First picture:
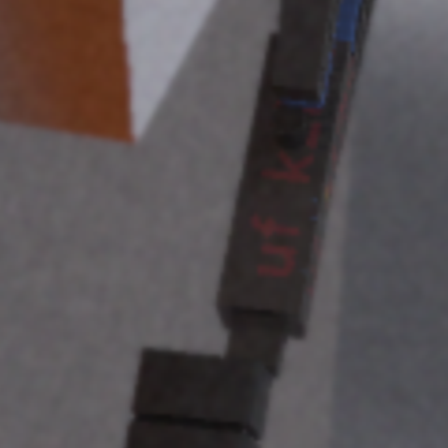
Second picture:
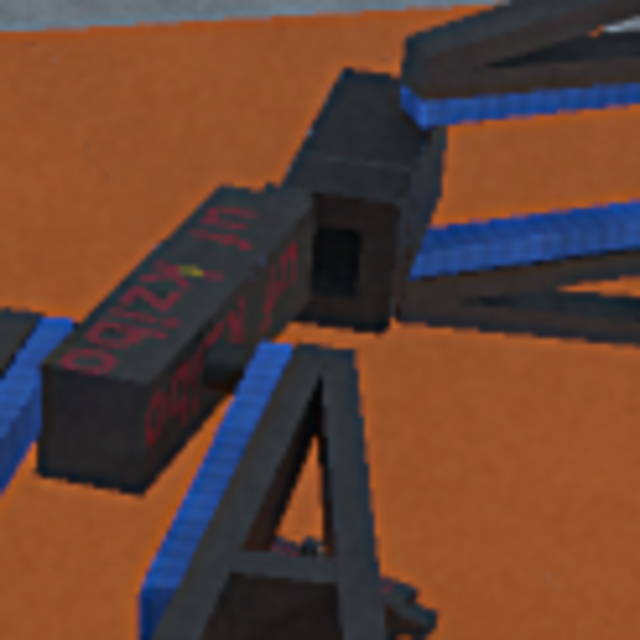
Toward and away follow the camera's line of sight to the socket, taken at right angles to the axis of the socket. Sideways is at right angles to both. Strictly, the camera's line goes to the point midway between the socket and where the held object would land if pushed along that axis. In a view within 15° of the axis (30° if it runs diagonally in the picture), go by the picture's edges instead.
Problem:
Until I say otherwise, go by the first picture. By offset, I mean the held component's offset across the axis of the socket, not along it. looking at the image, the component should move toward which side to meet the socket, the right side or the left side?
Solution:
the left side

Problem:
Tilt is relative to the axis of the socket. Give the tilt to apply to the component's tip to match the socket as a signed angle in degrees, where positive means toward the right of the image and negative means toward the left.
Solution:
+1.6°

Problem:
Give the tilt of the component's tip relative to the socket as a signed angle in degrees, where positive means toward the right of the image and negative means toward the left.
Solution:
-1.6°

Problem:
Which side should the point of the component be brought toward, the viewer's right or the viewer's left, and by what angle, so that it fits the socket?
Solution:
The viewer's right, 1.6°

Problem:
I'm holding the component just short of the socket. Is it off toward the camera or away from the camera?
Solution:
It's off away from the camera.

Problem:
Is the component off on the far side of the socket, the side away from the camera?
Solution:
Yes

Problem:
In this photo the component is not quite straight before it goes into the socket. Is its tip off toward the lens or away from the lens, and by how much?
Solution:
Toward the lens, 8.3°

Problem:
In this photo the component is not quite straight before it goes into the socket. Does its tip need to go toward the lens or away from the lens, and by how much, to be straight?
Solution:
Away from the lens, 8.3°

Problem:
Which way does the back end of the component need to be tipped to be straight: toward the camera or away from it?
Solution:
The back end needs to be tipped toward the camera.
